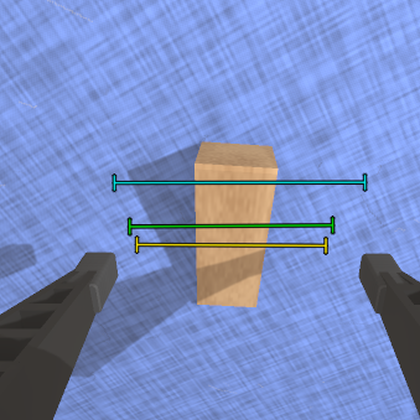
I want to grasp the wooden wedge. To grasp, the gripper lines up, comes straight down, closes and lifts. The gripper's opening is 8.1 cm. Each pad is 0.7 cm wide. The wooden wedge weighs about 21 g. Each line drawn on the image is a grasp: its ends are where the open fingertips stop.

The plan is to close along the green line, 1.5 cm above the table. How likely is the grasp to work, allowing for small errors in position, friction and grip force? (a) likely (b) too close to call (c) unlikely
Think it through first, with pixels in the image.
Open fingertips: (129, 226) and (332, 225)
Way in: clear.
The fingers overlap it by 0.5 cm from their tips.
Width at the pads: 2.8 cm
Once gripped, the pads press on it head-on.
Weight: about 21 g
Center of mass: (232, 218), 0.1 cm horizontally from the middle of where it's gripped
The pads can hold that.
Answer: a
